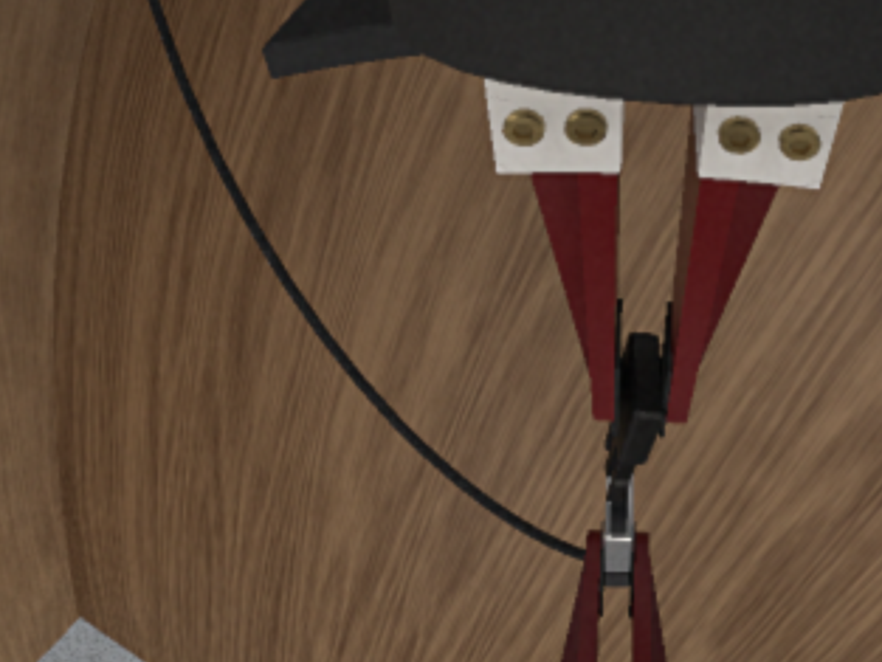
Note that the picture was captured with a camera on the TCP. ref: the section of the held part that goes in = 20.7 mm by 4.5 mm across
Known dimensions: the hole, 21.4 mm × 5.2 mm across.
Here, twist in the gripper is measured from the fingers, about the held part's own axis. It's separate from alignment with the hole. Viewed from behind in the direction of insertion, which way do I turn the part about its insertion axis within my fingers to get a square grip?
Clockwise
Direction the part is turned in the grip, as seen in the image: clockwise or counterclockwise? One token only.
counterclockwise
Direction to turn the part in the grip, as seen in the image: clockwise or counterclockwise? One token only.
clockwise
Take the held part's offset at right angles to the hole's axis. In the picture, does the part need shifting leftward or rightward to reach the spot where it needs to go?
It needs shifting rightward.
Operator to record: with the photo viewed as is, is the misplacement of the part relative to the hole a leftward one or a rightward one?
Leftward
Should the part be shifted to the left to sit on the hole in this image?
No
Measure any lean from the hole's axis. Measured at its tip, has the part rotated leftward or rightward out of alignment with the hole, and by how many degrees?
Leftward, 9.1°
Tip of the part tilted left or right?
Left
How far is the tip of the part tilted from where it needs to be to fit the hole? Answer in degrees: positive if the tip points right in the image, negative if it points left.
-9.1°
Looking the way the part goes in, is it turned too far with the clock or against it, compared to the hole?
Against it
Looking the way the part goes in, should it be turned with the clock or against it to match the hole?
With it
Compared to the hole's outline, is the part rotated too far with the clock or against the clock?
against
